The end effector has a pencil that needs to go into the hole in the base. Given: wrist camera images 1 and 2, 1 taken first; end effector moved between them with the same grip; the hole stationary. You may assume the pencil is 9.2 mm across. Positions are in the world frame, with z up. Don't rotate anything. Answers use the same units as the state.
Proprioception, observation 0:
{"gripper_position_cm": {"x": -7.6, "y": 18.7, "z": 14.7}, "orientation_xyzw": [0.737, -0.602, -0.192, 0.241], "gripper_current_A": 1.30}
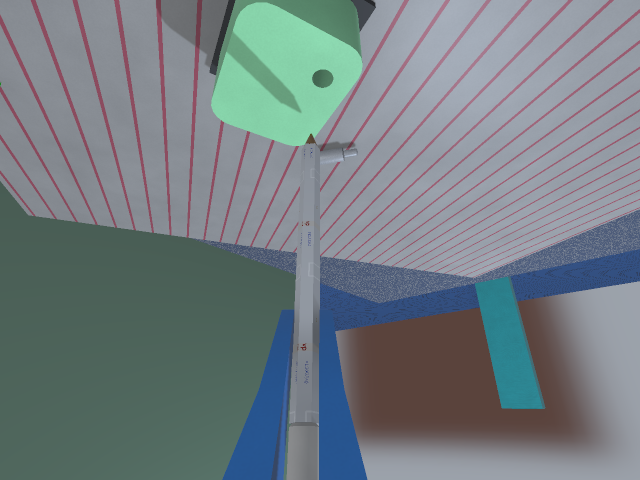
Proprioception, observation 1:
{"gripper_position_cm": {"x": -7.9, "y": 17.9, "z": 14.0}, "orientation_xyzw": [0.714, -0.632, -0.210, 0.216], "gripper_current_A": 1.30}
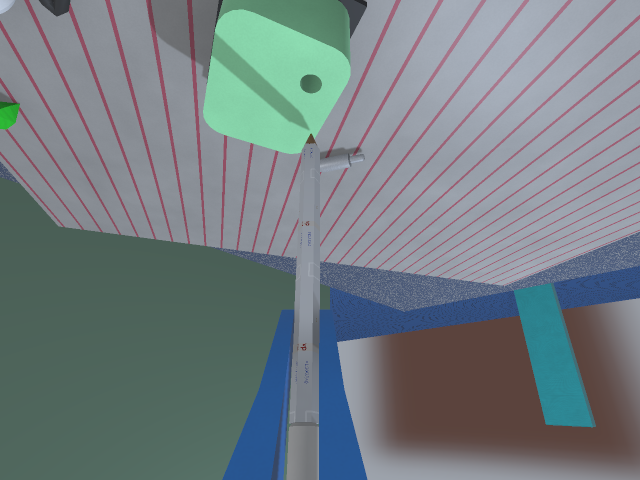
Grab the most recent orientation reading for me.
[0.714, -0.632, -0.210, 0.216]
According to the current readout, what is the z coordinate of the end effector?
14.0 cm
